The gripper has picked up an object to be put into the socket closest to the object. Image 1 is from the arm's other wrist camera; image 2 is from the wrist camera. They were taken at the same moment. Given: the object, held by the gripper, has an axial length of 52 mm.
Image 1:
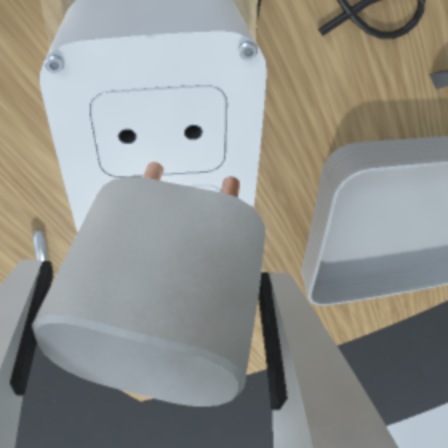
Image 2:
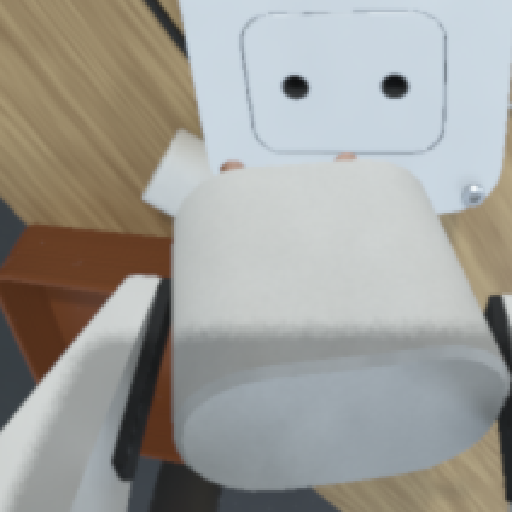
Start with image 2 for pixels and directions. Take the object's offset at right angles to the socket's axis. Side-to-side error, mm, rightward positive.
-6.9 mm
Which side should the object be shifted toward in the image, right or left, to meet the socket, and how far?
Right, 6.9 mm
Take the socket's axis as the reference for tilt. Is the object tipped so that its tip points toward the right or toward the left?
Its tip points toward the left.
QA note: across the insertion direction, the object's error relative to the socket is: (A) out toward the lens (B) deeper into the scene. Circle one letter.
B
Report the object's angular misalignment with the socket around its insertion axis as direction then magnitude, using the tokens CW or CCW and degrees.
CW 6
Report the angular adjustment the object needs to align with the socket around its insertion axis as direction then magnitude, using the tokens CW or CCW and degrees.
CCW 6
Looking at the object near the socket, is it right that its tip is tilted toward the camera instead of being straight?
No
